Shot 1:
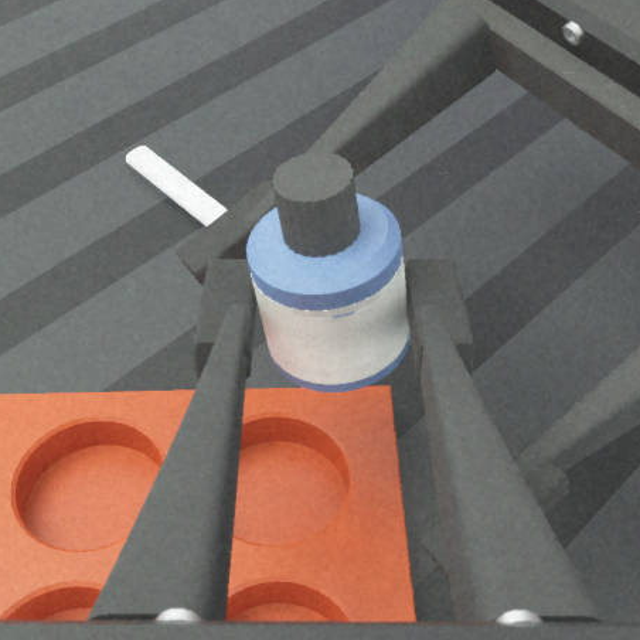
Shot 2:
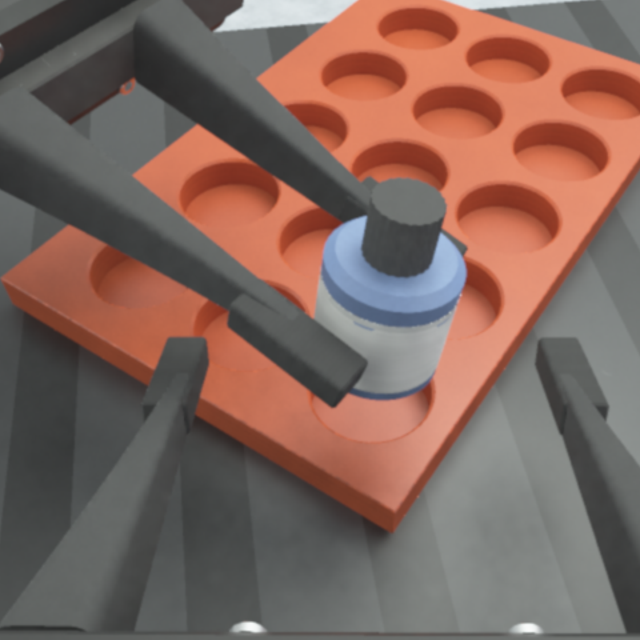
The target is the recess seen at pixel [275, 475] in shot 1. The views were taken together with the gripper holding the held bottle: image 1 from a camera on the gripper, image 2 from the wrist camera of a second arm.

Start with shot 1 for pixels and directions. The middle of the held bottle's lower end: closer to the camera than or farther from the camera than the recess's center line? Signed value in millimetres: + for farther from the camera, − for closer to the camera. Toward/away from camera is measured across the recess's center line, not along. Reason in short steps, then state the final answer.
Shot 1: bottom at (340, 345), recess at (275, 475)
Shot 2: bottom at (372, 356), recess at (371, 388)
Let g be the gap along the axis, d the offset away from shot 1's camera, and s the offset to the right in shot 1
s ≈ 13.1 mm
In shot 1 it looks 24.0 mm out along the axis: 0.53 g + 0.85 d - 0.05 s = 24.0
In shot 2 it looks 6.7 mm out along the axis: 0.58 g - 0.43 d - 0.69 s = 6.7
Solving: g = 33.3 mm, d = 8.3 mm
Answer: 8.3
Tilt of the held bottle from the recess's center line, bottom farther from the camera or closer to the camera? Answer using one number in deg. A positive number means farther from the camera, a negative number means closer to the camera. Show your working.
If it were straight, the held bottle would be seen about 40° from end-on
It's seen about 43° from end-on
Its rear end leans 43 - 40 = 3° farther from the camera, so its bottom points closer to the camera
Answer: -3
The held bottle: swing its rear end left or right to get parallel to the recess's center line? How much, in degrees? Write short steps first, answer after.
Bottom at (340, 345)
30 mm back along its center line: (320, 226)
If it were straight, that would be at (344, 232)
The difference has a component of 23.6 px left
At about 5.86 px/mm, that's 23.6 / 5.86 = 4.0 mm
Its rear end leans asin(4.0 / 30) = 8° that way, so its bottom points right
Answer: 8° right
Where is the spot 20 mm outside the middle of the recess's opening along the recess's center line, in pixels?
(273, 420)
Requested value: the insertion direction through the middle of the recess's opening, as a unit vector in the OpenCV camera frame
[0.00, 0.69, 0.72]
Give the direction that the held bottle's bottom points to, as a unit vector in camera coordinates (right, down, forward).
[0.14, 0.73, 0.67]
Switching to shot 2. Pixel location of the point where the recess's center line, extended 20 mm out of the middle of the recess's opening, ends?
(373, 339)
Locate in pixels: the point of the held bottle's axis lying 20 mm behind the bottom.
(388, 287)
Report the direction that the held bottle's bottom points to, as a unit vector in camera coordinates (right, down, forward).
[-0.13, 0.67, 0.73]
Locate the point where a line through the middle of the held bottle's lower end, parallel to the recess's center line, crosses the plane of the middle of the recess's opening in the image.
(369, 439)
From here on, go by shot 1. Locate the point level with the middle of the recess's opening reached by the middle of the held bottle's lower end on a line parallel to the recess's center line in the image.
(336, 443)
